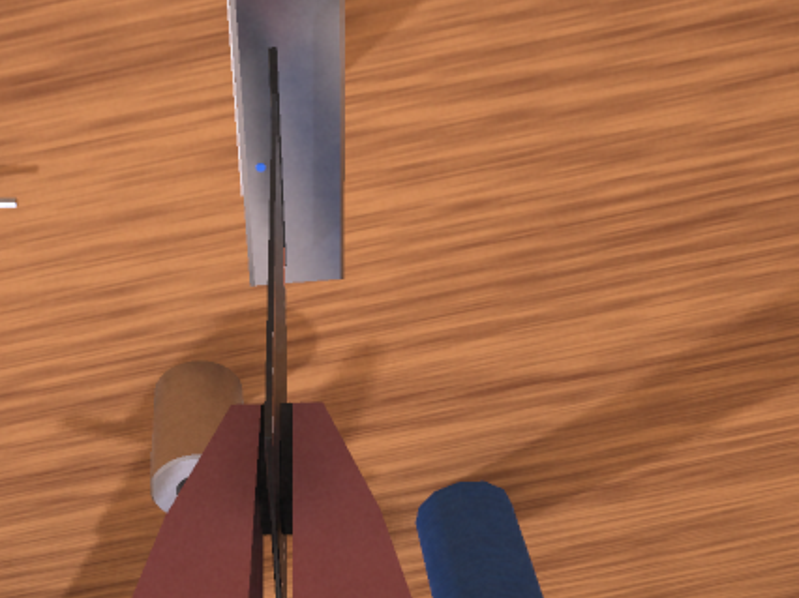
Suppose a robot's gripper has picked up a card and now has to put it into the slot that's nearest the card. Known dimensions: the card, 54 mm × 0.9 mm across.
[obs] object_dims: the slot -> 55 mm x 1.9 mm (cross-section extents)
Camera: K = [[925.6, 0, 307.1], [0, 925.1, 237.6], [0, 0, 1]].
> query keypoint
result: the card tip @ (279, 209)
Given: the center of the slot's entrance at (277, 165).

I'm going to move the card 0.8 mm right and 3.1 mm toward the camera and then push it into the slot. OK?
Not yet. Swing the card's back end 5 degrees right, pivoting on its tip. Then make that move, and guide it straight in.
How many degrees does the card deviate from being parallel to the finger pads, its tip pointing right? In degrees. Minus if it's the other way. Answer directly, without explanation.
0
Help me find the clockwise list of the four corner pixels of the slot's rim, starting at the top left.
(267, 49), (277, 49), (286, 264), (278, 265)
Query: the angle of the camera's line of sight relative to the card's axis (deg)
35 degrees
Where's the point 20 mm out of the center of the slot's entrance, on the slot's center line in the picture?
(284, 216)
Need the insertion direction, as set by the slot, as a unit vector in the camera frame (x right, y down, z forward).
[-0.10, -0.57, 0.81]
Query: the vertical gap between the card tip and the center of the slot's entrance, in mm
12.7 mm
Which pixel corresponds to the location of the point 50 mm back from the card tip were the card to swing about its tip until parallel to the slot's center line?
(302, 376)
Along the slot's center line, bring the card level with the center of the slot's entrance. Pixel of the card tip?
(275, 178)
